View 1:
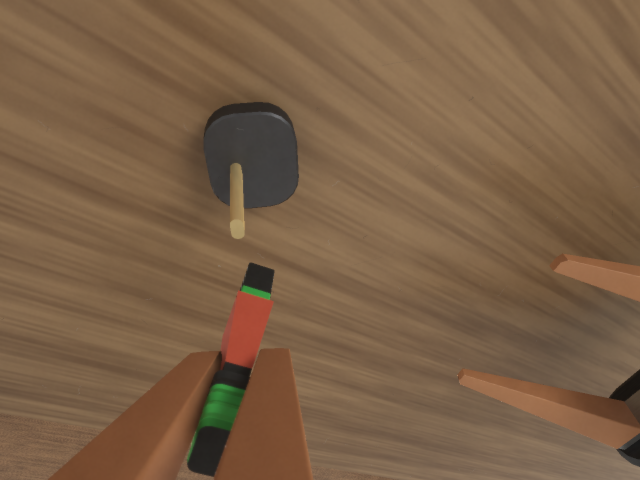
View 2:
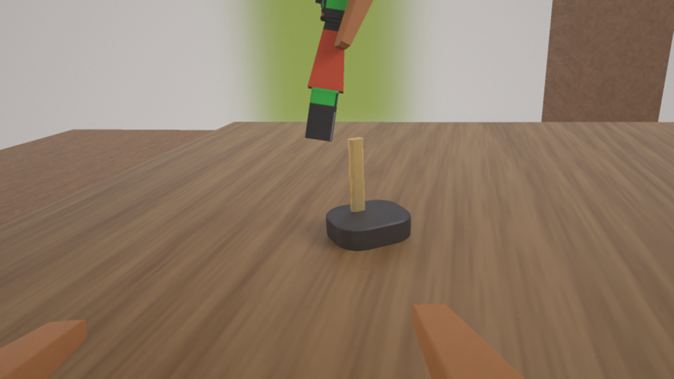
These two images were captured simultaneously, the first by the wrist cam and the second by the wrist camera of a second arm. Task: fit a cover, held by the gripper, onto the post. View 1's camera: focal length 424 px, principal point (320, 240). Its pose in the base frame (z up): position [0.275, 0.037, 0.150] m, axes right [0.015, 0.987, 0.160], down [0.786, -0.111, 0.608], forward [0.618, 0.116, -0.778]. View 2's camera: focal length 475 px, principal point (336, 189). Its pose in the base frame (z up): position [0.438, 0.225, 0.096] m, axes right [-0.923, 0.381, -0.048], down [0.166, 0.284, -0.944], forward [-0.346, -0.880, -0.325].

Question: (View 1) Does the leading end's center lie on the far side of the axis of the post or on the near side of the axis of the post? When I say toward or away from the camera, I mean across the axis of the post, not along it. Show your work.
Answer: View 1: leading end at (256, 281), post at (237, 229)
View 2: leading end at (318, 139), post at (355, 138)
Let g be the gap along the axis, d the offset away from view 1's camera, and s the offset to the right in view 1
s ≈ 5.3 mm
In view 1 it looks 16.7 mm out along the axis: 0.59 g + 0.81 d - 0.03 s = 16.7
In view 2 it looks 0.1 mm out along the axis: 0.97 g - 0.07 d - 0.21 s = 0.1
Solving: g = 2.6 mm, d = 18.9 mm
=> far side
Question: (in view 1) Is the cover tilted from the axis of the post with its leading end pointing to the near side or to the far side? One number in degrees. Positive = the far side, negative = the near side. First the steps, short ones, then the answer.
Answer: If it were straight, the cover would be seen about 43° from end-on
It's seen about 29° from end-on
Its tail end leans 43 - 29 = 14° to the near side, so its leading end points to the far side
=> +14
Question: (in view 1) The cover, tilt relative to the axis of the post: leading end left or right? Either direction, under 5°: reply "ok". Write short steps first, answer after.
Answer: Leading end at (256, 281)
50 mm back along its center line: (229, 393)
If it were straight, that would be at (266, 429)
The difference has a component of 34.8 px left
At about 4.59 px/mm, that's 34.8 / 4.59 = 7.6 mm
Its tail end leans asin(7.6 / 50) = 9° that way, so its leading end points right
=> right
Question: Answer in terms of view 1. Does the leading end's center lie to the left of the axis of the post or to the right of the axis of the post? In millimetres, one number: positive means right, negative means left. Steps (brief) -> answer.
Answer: Leading end at (256, 281), post at (237, 229)
Gap along the axis ≈ 2.7 mm
Pushed straight on, it lands at (256, 275)
Its miss has a component of 17.3 px right
Scale that way ≈ 3.25 px/mm
Offset = 17.3 / 3.25 = 5.3 mm
=> +5.3
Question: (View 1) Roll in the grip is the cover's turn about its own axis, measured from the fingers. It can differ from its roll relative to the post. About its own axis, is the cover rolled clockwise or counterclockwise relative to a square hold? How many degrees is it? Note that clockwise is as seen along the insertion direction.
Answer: 23° clockwise
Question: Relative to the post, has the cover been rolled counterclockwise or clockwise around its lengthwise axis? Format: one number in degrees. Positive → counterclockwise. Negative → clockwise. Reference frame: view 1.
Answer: -23
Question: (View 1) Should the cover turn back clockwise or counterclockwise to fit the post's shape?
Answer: counterclockwise
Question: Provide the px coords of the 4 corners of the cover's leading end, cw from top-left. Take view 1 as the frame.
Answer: (249, 261), (275, 269), (264, 299), (238, 292)
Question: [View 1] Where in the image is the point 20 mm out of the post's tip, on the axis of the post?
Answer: (237, 274)
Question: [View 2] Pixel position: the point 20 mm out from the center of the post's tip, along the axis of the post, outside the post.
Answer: (353, 95)
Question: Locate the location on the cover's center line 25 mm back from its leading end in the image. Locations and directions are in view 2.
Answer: (326, 82)
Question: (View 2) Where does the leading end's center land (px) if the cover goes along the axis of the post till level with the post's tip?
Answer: (319, 145)
